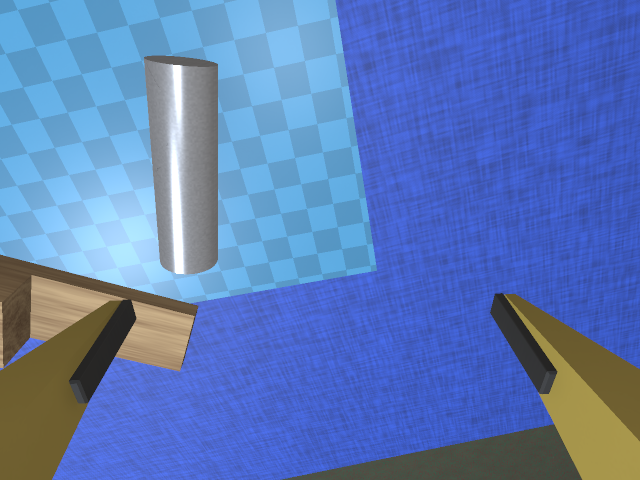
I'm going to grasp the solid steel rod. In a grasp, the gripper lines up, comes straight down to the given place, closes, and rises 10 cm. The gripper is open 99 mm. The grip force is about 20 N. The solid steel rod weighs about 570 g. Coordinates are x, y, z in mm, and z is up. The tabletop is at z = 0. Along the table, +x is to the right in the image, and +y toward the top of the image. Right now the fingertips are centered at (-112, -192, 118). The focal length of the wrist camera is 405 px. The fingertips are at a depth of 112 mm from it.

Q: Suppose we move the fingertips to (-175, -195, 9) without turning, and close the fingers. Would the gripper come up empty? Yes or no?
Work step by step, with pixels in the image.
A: Open fingertips: (93, 180) and (286, 178)
Their height above the table: 9 mm
Way in: clear.
The fingers overlap it by 22 mm from their tips.
Width at the pads: 30 mm
Once gripped, the pads press on it about 5° from head-on.
Weight: about 570 g
Center of mass: (186, 171), 7 mm horizontally from the middle of where it's gripped
The pads can hold that.
Answer: No
